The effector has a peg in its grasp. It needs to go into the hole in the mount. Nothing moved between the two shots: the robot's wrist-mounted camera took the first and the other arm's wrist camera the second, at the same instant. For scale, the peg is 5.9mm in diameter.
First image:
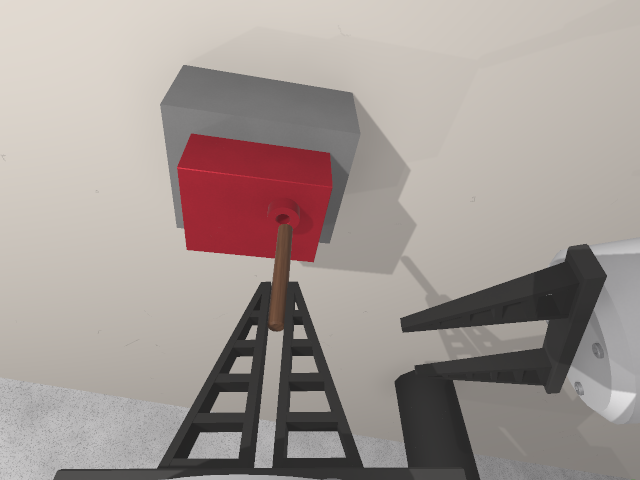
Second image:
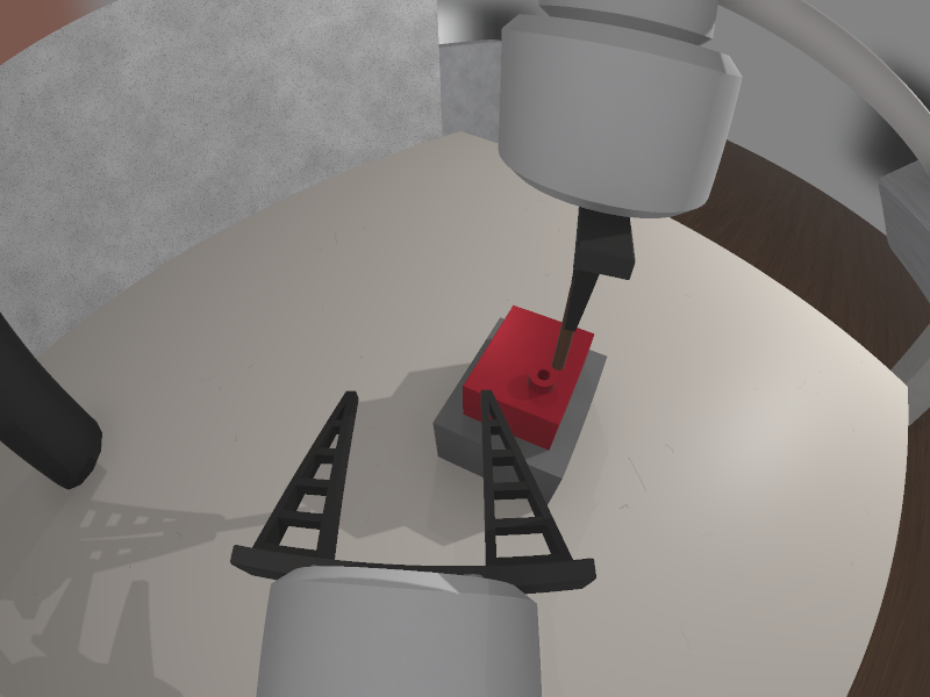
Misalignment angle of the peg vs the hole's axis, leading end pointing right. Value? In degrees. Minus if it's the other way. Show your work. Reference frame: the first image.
Leading end at [285, 228]
30 mm back along its center line: [280, 287]
If it were straight, that would be at [282, 287]
The difference has a component of 2.3 px left
At about 2.86 px/mm, that's 2.3 / 2.86 = 0.8 mm
Its tail end leans asin(0.8 / 30) = 2° that way, so its leading end points right
Answer: +2

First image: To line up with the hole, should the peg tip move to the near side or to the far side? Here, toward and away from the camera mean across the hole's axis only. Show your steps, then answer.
The first image: leading end at [285, 228], hole at [283, 219]
The second image: leading end at [557, 366], hole at [543, 374]
Let g be the gap along the axis, d the offset away from the first image's camera, and s the offset to the right in the first image
s ≈ 1.2 mm
In the first image it looks 3.3 mm out along the axis: 0.68 g + 0.73 d = 3.3
In the second image it looks 5.5 mm across the axis (right is positive): -1.0 d - 0.1 s = 5.5
Solving: g = 10.9 mm, d = -5.6 mm
Answer: far side

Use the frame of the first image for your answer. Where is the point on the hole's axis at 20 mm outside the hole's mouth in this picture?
[281, 253]

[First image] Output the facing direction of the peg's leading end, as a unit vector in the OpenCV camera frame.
[0.00, -0.72, 0.70]

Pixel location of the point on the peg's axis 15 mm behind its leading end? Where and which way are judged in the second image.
[563, 343]

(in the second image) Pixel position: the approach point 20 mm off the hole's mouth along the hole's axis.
[549, 347]

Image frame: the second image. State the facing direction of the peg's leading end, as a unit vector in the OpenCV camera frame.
[0.01, 0.67, 0.74]

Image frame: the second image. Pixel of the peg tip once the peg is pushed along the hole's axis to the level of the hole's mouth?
[553, 380]

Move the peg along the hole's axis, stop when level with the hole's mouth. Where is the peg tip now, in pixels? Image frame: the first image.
[286, 210]
